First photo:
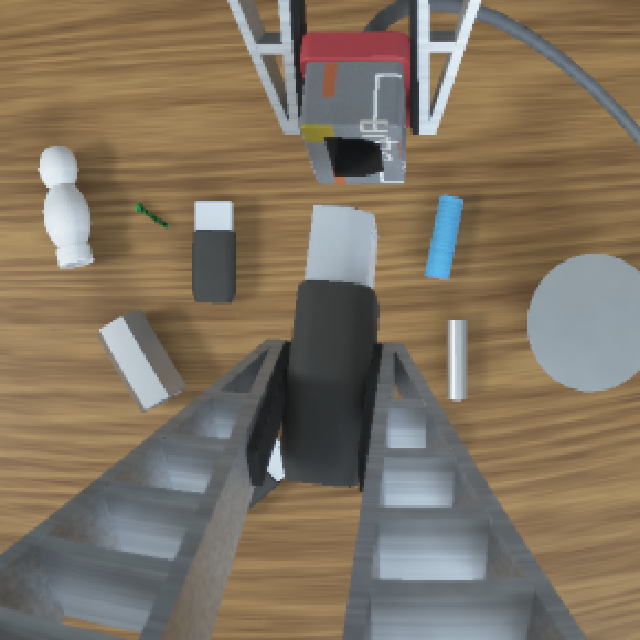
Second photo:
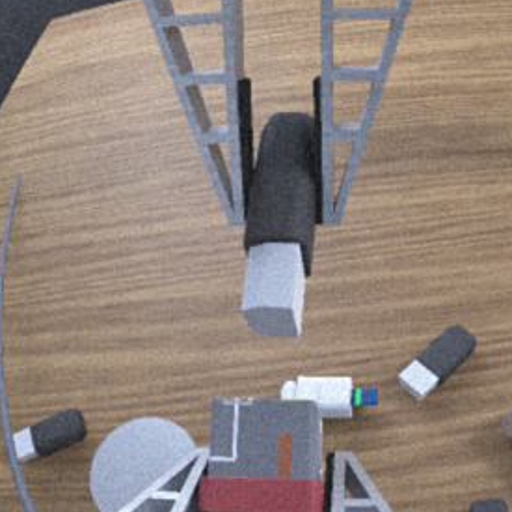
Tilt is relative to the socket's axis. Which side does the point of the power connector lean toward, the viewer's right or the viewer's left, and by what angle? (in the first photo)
The viewer's right, 3°
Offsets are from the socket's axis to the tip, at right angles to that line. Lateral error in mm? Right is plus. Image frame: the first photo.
-1 mm
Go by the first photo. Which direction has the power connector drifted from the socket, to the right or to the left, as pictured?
It has drifted to the left.
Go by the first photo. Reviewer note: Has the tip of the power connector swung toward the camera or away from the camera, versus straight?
The tip has swung 2° toward the camera.
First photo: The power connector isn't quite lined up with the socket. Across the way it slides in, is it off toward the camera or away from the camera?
toward
